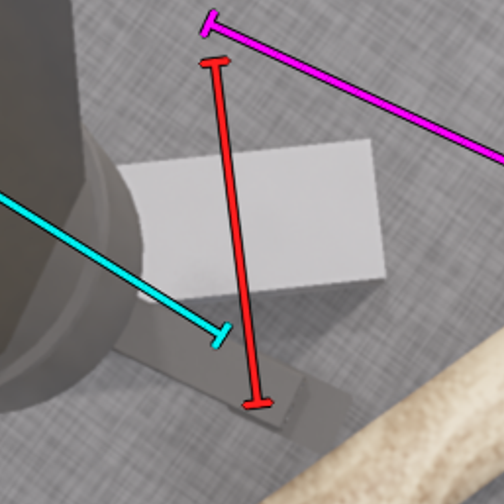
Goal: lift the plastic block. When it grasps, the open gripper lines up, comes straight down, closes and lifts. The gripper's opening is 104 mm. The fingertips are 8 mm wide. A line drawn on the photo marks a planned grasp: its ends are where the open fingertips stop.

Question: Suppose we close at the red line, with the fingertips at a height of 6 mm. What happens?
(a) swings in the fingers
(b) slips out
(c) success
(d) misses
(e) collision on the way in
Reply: c
